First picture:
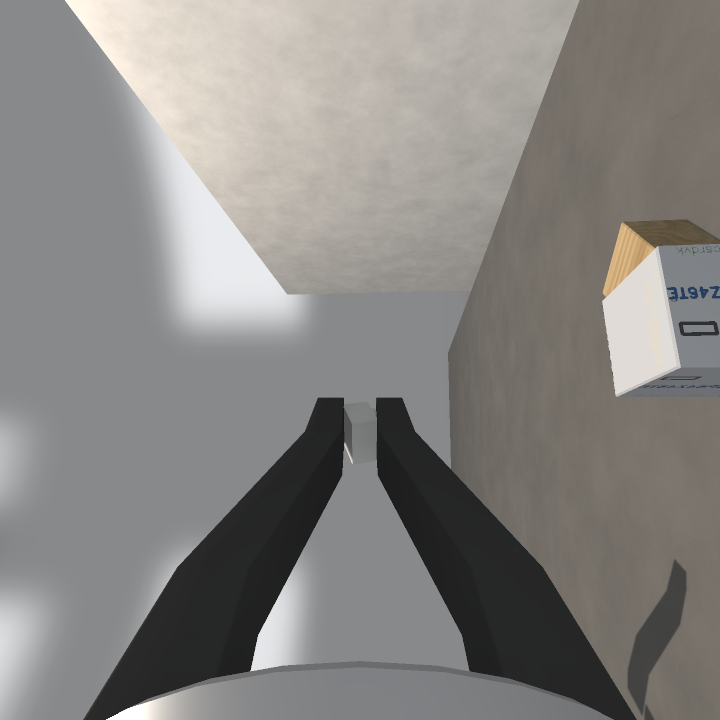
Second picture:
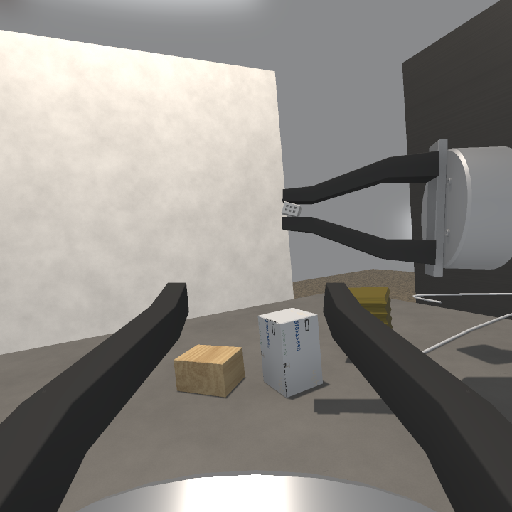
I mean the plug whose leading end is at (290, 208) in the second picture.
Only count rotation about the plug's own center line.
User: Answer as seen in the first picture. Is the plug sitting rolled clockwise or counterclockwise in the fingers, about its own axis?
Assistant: counterclockwise
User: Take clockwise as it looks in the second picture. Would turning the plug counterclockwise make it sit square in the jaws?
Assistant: yes
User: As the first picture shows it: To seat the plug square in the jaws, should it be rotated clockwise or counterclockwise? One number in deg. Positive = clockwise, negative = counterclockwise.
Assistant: 14.8
